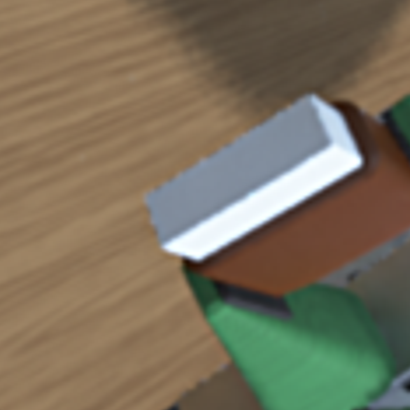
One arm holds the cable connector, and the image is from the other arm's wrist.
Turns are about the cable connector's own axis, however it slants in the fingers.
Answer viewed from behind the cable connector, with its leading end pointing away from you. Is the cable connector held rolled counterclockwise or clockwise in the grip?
counterclockwise
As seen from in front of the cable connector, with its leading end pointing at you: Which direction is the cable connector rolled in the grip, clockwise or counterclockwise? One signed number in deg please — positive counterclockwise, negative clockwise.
-7
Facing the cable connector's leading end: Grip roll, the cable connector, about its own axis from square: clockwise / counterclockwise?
clockwise
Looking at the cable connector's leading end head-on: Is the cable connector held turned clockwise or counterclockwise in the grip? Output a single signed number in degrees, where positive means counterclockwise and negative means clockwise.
-7
